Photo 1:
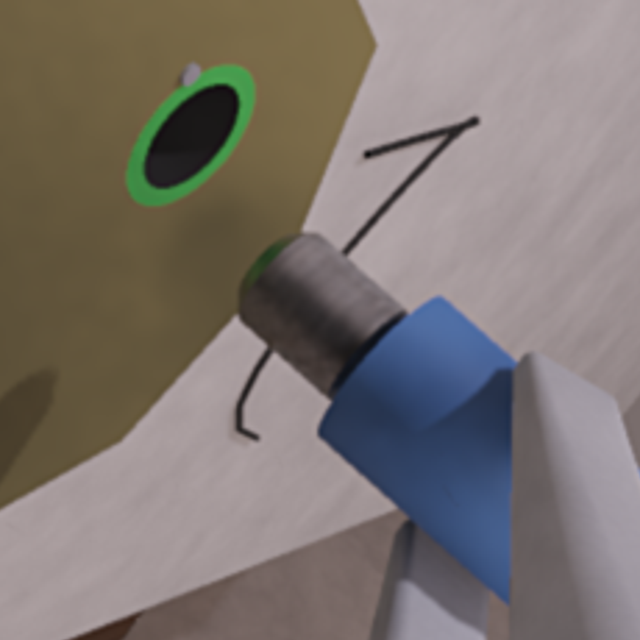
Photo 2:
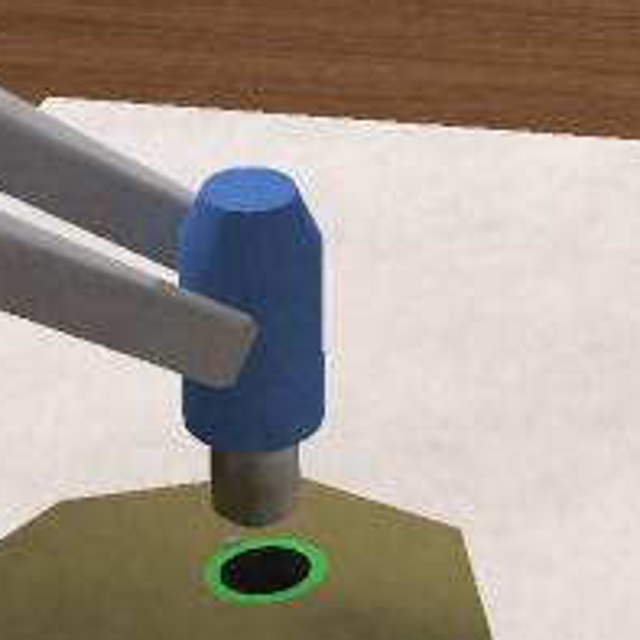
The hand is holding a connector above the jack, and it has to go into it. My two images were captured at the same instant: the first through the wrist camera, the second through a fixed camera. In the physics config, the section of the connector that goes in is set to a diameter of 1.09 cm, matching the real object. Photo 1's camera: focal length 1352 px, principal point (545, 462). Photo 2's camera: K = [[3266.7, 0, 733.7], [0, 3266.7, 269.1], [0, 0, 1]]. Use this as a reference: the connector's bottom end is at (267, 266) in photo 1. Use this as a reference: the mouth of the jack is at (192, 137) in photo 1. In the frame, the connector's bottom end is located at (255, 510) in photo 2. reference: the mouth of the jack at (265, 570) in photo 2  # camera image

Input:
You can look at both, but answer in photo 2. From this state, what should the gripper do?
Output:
Tilt the connector's rear end 3.9° left and 3.9° to the far side, pivoting on its tip. Shift the connector 5 mm to the far side. Then push it straight in.
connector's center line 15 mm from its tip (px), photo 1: (389, 374)
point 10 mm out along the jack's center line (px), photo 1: (272, 206)
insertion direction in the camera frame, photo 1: [-0.75, -0.65, 0.14]
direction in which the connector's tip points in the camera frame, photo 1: [-0.75, -0.66, 0.04]
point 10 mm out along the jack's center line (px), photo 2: (258, 502)
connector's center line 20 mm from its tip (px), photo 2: (252, 372)
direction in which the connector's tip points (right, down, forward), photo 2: [-0.06, 0.87, 0.50]
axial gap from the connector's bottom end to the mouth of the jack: 12 mm
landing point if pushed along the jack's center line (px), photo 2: (264, 593)
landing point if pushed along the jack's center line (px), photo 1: (173, 184)
